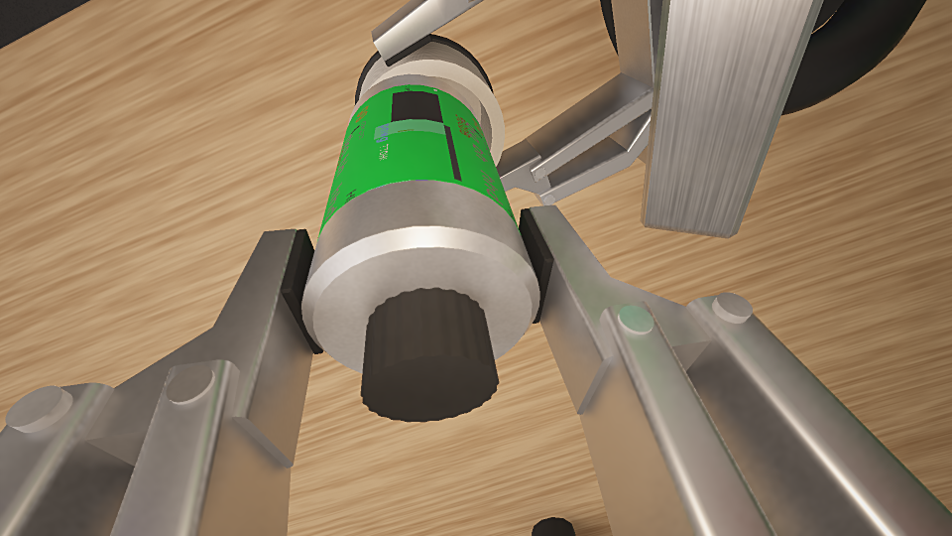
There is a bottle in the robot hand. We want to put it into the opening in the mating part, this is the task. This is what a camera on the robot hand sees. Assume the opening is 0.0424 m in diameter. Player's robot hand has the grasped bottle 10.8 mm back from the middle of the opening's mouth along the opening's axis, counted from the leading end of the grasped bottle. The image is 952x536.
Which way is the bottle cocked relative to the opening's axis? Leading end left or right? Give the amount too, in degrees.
Right, 1 degree

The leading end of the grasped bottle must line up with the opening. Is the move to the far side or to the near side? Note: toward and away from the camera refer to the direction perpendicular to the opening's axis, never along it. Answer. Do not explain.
Far side

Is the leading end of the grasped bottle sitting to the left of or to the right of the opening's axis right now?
Left

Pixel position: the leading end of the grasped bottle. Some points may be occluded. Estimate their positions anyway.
(416, 143)

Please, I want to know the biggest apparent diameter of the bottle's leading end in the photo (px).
120 px

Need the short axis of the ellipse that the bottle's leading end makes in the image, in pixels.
112 px

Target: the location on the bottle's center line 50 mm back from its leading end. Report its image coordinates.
(423, 246)

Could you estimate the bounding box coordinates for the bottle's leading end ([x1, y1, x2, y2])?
[355, 80, 474, 193]

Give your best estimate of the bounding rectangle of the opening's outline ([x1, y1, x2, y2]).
[369, 76, 491, 195]

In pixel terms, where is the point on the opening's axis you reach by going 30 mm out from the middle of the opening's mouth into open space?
(441, 188)

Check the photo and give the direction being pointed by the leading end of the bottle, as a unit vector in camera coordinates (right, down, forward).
[-0.14, -0.69, 0.71]

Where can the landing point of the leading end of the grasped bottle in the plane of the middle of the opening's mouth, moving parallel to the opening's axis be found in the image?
(415, 128)
